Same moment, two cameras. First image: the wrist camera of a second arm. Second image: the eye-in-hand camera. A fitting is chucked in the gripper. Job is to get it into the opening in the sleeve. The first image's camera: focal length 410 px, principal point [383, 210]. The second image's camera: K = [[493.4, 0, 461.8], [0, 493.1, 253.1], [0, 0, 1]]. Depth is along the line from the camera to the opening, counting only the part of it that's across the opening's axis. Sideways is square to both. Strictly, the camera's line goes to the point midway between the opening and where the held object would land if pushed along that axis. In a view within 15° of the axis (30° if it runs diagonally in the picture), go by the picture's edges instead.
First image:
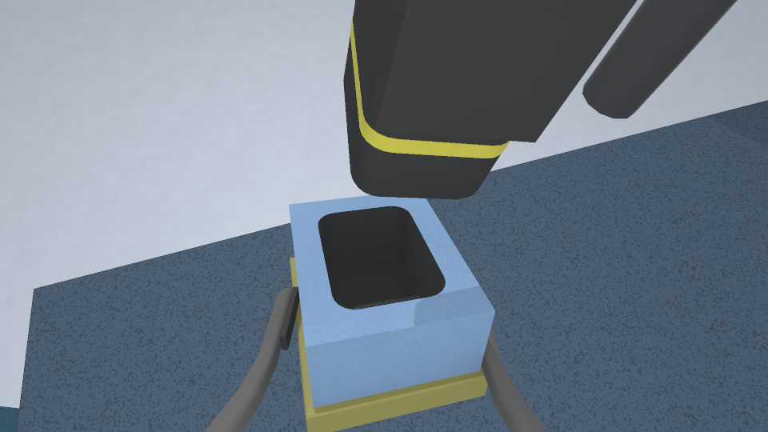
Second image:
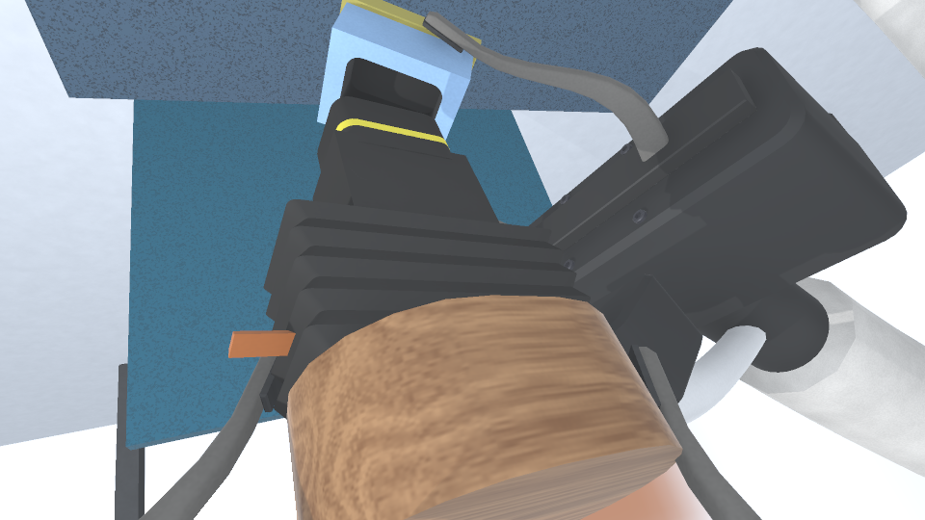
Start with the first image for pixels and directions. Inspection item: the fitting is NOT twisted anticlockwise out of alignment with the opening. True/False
True
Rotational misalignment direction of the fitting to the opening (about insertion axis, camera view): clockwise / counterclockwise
clockwise
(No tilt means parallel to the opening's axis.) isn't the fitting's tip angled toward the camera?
no
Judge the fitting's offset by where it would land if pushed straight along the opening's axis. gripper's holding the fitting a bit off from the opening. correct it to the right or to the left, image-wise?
to the left
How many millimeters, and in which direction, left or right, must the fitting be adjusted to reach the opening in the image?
5 mm, left
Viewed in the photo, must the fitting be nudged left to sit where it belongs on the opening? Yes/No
Yes
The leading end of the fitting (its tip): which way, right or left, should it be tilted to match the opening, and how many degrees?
Right, 11°
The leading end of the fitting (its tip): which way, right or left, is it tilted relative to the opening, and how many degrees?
Left, 11°
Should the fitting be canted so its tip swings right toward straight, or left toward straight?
Right
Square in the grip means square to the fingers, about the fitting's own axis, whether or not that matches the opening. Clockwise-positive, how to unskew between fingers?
-25°
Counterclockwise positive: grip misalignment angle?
-25°
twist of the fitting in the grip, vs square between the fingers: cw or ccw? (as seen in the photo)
cw
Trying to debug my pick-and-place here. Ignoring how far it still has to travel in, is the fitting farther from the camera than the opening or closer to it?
Farther
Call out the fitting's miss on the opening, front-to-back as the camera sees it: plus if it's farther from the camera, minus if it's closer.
+1 mm
